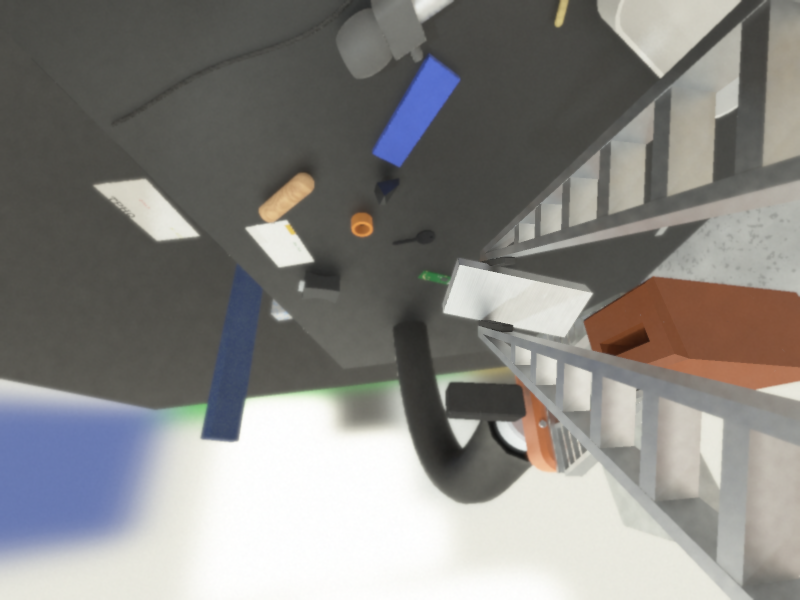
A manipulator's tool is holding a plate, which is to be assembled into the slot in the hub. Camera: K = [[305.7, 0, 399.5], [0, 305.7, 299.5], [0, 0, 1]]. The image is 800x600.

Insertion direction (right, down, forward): [0.99, 0.09, 0.11]
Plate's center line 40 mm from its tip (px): (473, 290)
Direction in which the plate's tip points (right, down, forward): [0.98, 0.20, 0.06]
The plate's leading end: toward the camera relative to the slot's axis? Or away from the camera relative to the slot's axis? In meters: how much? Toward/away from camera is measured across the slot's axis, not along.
Toward, 0.002 m
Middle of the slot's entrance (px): (622, 342)
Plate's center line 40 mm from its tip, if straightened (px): (473, 302)
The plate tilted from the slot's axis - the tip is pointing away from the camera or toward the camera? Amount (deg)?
Toward, 3°
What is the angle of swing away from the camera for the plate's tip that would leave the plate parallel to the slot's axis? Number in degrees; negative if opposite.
+3
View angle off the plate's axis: 57°
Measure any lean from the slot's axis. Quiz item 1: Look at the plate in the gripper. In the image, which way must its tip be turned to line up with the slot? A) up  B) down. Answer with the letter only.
A
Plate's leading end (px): (575, 311)
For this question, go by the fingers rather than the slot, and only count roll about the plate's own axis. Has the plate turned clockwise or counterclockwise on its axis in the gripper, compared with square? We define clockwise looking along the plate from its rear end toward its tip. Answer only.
Clockwise
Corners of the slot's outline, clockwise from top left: (599, 343), (642, 322), (650, 341), (604, 360)
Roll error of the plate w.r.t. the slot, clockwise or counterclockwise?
Counterclockwise
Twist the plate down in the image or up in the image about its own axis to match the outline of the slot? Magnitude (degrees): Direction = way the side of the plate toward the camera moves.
Down, 28°
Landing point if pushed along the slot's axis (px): (627, 316)
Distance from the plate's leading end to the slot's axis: 0.010 m
